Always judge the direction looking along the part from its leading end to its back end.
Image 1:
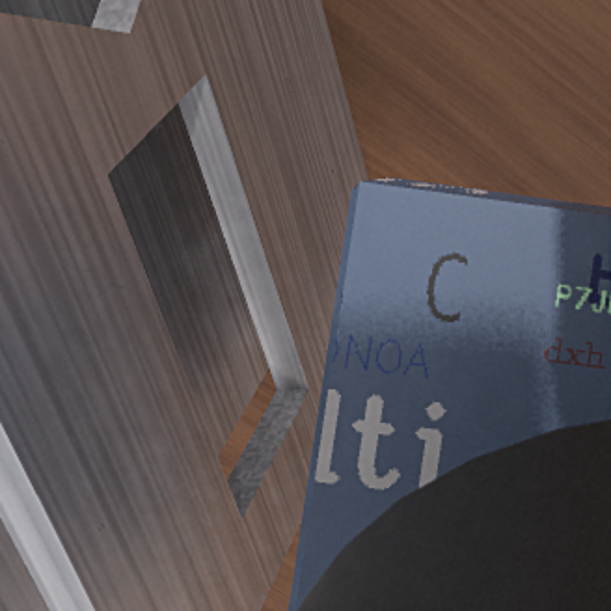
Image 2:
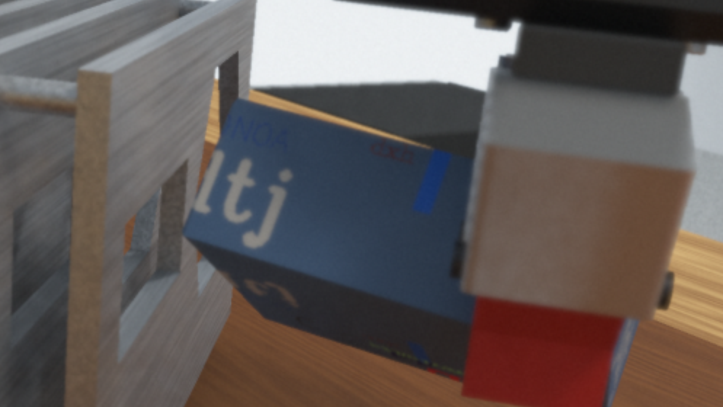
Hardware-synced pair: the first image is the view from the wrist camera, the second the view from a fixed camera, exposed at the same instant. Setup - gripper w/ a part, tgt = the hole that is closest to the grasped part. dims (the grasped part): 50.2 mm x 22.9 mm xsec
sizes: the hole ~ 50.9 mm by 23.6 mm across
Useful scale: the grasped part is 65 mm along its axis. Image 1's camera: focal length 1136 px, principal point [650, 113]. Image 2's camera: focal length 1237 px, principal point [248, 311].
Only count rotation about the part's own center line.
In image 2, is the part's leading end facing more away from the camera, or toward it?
away
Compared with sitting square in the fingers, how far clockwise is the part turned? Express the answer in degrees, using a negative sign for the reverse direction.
-26
